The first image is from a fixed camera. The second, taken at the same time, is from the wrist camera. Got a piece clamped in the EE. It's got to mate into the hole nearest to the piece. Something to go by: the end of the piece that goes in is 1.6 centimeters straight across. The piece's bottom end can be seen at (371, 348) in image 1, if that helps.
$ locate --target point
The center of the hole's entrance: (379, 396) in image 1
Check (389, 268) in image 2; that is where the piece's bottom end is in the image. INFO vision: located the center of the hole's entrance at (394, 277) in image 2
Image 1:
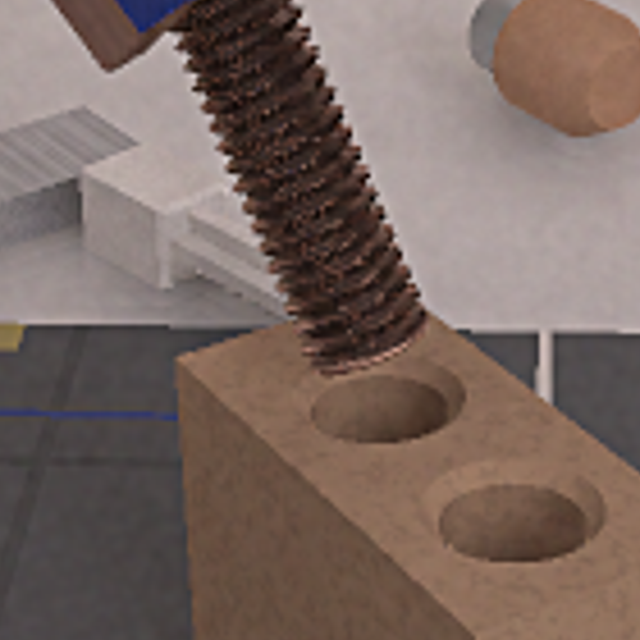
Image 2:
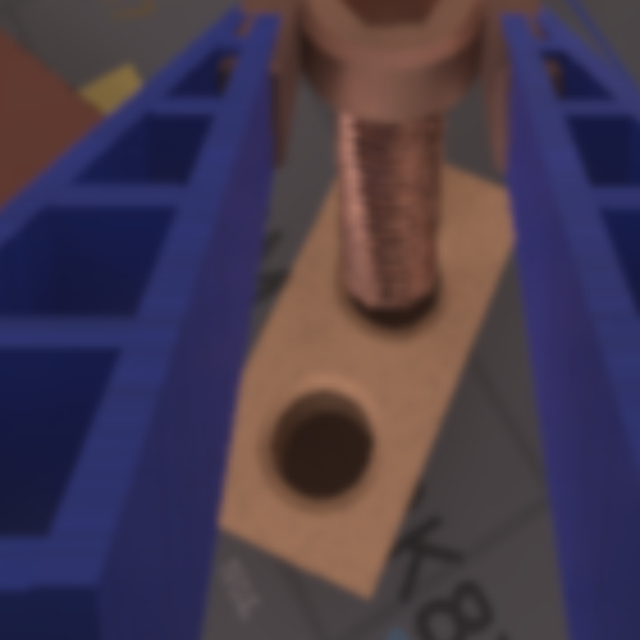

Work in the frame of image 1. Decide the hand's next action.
Swing the piece's top 20 degrees to the right and 14 degrees nearer to the camera, pivoting on its tip. Move the piece 0.7 mm to the right and 0.8 mm further from the camera. Then guide it straight in.
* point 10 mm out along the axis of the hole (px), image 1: (376, 322)
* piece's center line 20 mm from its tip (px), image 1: (306, 192)
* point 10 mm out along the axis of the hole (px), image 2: (396, 264)
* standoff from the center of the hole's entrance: 7.1 mm
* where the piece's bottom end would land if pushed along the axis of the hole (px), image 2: (388, 277)
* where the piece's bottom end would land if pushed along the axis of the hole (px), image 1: (373, 400)
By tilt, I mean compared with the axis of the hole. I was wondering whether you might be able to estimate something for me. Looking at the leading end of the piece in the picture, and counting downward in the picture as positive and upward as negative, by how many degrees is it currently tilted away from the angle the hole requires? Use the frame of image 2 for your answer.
+24°
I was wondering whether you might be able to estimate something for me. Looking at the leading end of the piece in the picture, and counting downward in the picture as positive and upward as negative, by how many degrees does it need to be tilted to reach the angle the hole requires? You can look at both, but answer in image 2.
-24°
